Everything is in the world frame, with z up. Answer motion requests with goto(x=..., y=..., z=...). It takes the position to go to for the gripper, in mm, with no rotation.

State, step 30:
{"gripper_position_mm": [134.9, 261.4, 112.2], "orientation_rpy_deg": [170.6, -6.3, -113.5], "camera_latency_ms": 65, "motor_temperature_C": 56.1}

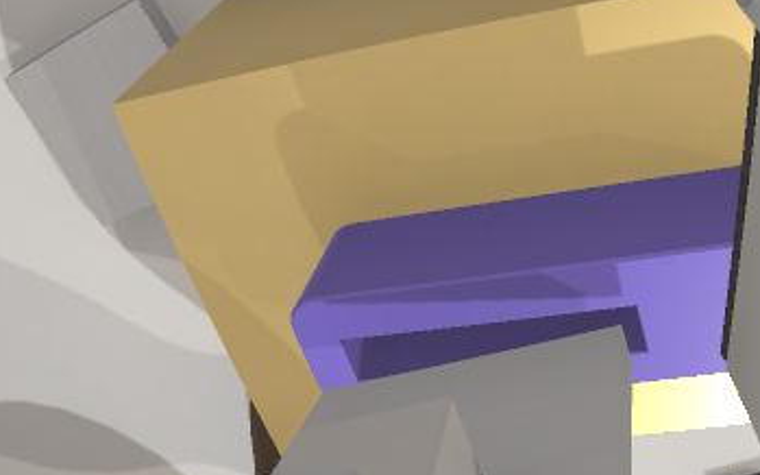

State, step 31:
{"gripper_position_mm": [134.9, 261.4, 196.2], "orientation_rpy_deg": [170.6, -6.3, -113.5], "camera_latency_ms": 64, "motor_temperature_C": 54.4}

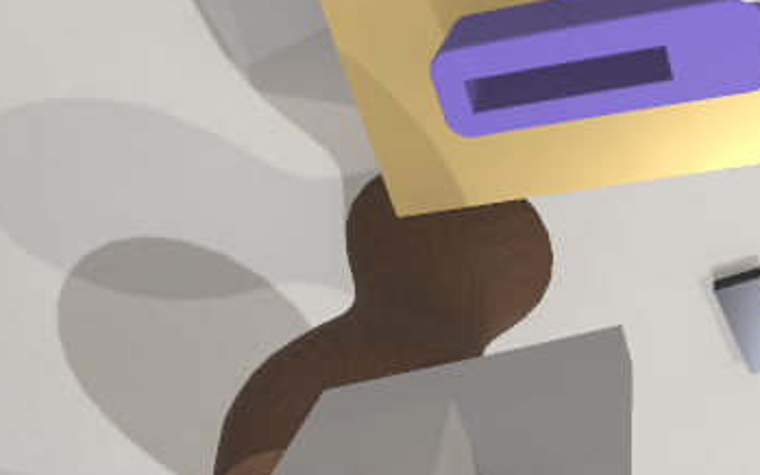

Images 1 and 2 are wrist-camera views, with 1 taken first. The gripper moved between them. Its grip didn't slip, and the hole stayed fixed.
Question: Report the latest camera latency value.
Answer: 64 ms

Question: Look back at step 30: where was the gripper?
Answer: [134.9, 261.4, 112.2]
